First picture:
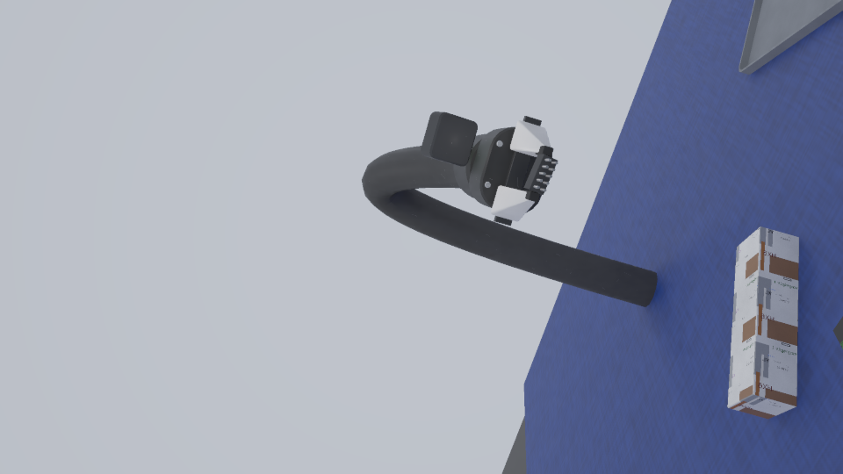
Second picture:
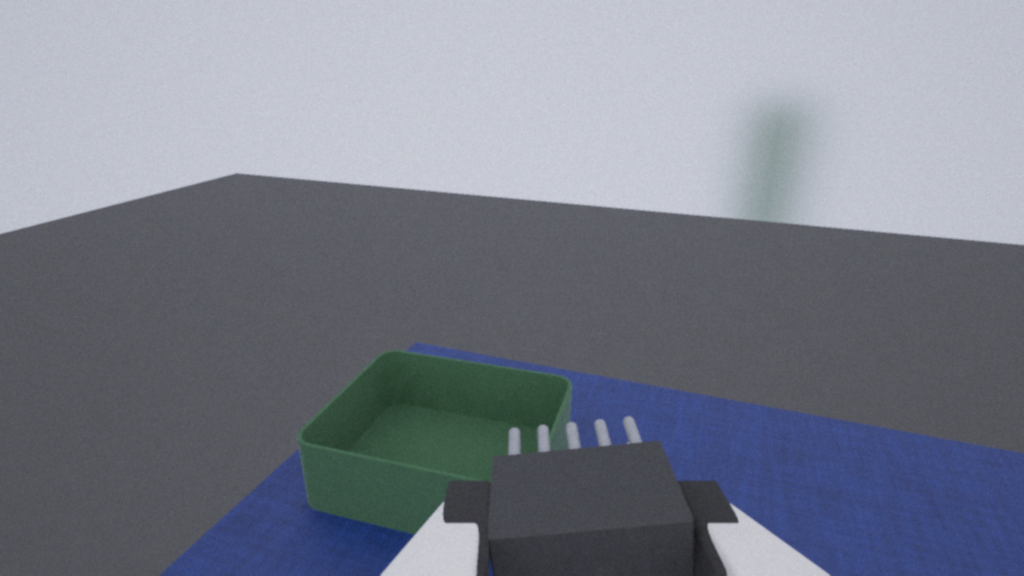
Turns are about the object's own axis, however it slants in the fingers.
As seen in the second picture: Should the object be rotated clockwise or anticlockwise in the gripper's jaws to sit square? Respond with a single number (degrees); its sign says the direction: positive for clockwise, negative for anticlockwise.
7

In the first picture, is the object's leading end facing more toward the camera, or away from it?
Toward

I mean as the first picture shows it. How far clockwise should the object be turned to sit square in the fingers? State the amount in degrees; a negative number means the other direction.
-7

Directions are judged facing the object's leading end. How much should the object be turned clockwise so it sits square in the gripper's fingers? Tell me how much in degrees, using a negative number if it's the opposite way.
-7
